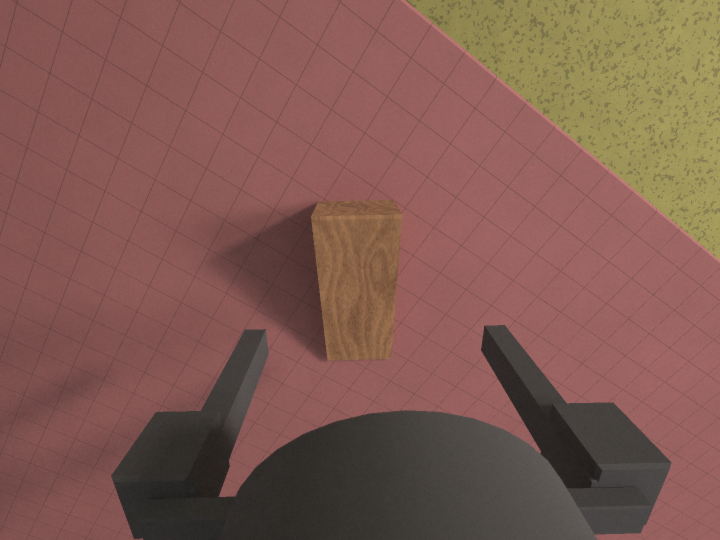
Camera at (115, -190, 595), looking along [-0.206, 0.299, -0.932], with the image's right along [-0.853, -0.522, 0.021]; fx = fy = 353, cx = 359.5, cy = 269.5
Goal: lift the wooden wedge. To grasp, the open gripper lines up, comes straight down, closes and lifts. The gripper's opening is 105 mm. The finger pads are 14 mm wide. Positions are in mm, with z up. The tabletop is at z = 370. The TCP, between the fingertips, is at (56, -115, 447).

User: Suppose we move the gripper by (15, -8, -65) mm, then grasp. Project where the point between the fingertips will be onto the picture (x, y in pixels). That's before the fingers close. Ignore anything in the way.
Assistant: (356, 265)

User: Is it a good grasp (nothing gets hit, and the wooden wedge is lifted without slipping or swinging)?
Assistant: Yes

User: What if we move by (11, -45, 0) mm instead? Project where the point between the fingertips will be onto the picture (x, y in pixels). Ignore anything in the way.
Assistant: (408, 253)

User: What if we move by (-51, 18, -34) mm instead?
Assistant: (426, 367)
